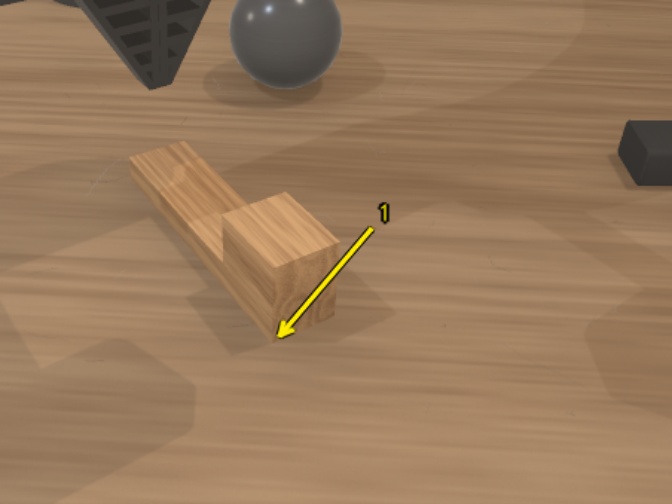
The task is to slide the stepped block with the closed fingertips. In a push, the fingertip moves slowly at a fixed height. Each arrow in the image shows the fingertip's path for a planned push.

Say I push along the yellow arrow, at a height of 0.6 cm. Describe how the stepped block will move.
It slides, and turns clockwise by about 35° (seen from above).
